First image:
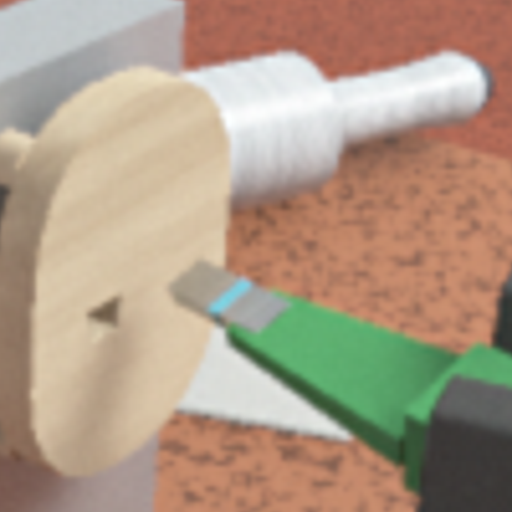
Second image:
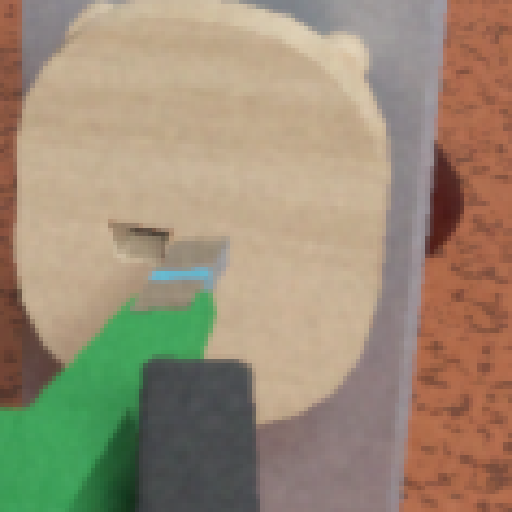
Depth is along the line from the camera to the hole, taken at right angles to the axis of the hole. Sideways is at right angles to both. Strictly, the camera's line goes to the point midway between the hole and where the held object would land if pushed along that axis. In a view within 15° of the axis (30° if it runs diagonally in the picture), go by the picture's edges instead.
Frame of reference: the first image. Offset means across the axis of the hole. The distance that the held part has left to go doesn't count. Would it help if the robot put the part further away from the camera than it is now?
No
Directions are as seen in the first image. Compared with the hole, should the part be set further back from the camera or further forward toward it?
Further forward
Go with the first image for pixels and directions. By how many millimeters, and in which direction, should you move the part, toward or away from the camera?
4.7 mm toward the camera
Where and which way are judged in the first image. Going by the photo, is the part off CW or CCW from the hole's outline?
It's off 16° CCW.
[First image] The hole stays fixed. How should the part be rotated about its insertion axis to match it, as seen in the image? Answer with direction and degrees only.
clockwise 16 degrees
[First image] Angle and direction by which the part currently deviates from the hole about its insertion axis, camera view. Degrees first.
16° counterclockwise
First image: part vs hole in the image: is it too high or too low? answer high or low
high
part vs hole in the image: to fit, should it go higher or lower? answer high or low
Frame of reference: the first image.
low
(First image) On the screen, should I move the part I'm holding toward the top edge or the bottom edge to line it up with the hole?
bottom
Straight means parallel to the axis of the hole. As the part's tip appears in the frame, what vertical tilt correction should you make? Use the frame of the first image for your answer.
Tip tilted down
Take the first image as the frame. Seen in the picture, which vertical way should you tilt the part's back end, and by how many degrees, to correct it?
Up, 7°
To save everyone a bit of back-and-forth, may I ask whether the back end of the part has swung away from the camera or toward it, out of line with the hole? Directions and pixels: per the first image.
Toward
